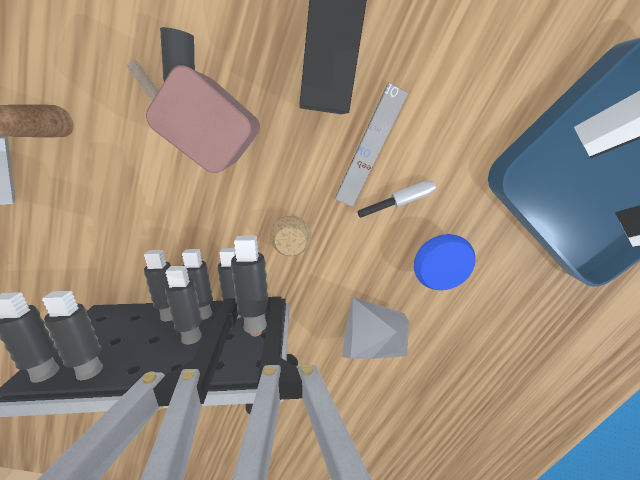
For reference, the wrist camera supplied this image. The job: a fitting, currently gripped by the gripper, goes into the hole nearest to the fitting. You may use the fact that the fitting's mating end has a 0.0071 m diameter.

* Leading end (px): (256, 332)
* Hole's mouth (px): (260, 363)
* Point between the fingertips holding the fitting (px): (253, 304)
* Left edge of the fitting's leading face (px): (250, 333)
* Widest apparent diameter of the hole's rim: 12 px
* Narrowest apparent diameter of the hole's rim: 8 px
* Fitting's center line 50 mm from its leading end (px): (247, 259)
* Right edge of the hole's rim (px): (266, 361)
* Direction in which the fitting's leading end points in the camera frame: [0.00, 0.92, 0.39]
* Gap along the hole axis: 26.7 mm
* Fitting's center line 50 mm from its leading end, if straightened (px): (247, 259)
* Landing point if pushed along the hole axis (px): (259, 365)
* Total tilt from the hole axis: 0°
